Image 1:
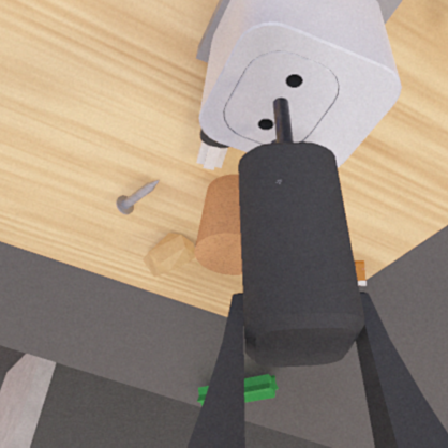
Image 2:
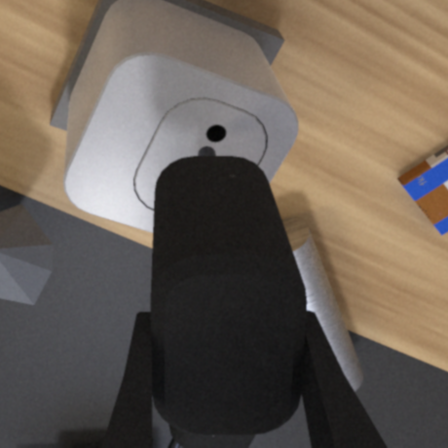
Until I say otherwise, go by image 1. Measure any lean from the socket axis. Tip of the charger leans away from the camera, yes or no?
No

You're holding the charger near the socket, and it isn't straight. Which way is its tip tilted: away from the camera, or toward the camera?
toward

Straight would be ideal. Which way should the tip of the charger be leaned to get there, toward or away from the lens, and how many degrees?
Away from the lens, 10°

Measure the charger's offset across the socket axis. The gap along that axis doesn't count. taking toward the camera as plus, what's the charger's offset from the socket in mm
+1.3 mm

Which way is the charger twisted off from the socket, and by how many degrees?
Counterclockwise, 24°

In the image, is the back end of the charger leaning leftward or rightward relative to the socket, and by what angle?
Rightward, 5°
